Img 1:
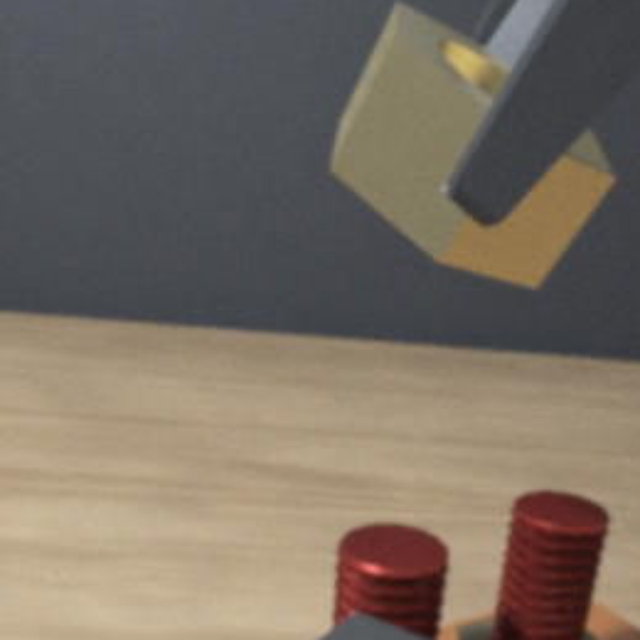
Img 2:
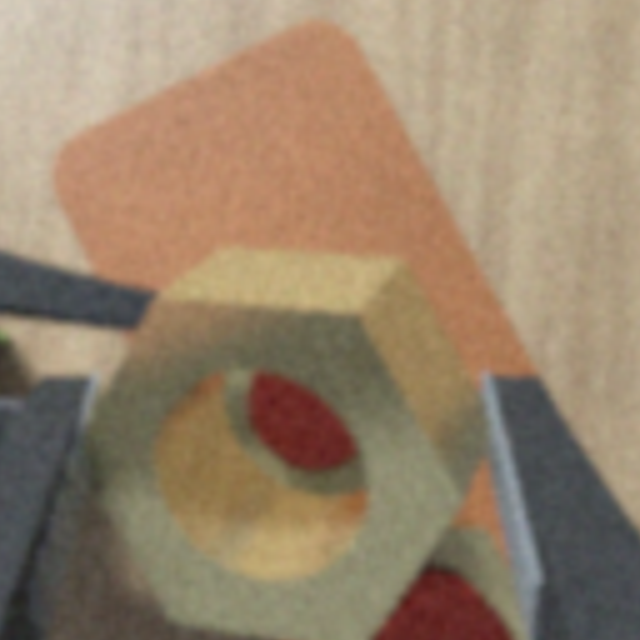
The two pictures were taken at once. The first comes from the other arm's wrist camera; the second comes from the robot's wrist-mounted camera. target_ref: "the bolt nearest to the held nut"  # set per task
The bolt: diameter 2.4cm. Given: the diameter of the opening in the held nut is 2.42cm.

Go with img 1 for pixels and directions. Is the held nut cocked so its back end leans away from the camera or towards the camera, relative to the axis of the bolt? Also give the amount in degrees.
Towards, 15.2°
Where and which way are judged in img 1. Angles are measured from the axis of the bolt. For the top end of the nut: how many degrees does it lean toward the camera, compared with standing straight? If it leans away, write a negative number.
+15.2°
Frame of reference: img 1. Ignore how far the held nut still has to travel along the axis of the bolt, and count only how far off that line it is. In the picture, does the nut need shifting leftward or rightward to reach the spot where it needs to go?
It needs shifting leftward.
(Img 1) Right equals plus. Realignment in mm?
-1.5 mm
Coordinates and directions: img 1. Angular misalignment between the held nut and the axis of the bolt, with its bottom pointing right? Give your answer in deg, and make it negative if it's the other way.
-25.4
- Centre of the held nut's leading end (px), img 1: (436,206)
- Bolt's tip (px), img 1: (394,545)
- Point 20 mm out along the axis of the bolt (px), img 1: (403,453)
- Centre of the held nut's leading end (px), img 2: (316,404)
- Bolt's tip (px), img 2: (316,402)
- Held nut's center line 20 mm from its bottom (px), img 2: (260,474)
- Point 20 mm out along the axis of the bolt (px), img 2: (316,400)
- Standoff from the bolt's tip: 64.6 mm
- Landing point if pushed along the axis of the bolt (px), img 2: (314,411)
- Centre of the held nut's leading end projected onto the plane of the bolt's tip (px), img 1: (401,546)
